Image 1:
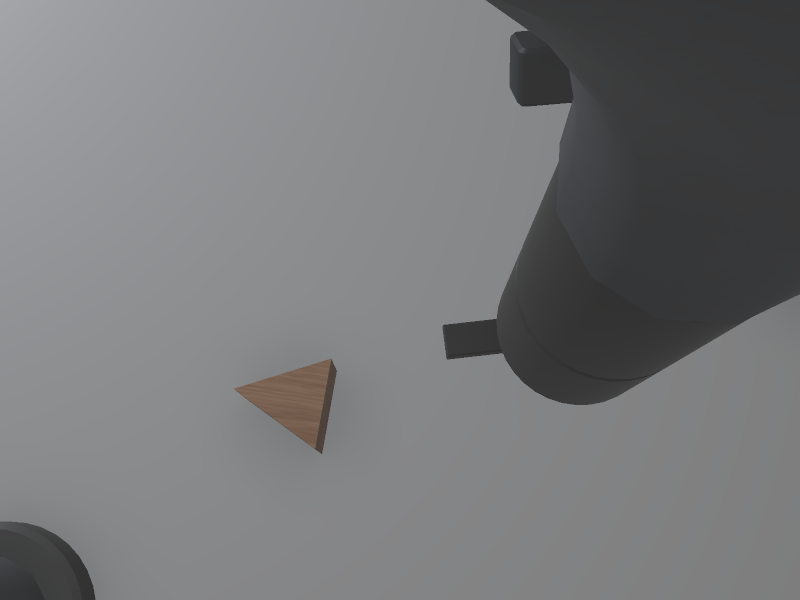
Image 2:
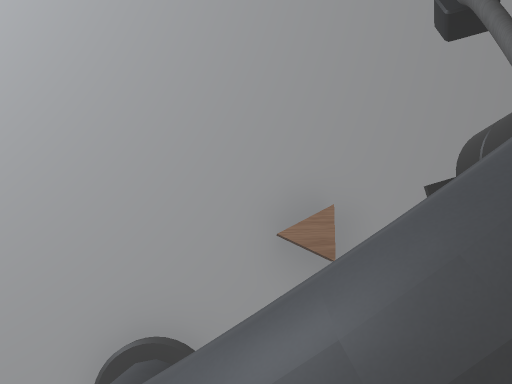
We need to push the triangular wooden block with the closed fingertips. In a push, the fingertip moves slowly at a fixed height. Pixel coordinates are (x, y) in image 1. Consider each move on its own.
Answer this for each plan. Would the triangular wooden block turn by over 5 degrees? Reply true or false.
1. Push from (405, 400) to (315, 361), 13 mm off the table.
true
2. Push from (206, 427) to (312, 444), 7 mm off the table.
true
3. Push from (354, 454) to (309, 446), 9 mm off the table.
true
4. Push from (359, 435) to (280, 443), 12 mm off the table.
true
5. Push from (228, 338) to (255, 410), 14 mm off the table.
true
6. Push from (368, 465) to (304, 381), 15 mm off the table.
true
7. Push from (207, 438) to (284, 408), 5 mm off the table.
true
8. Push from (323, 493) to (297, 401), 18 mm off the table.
true
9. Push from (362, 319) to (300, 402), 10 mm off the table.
true
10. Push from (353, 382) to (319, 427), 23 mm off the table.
true
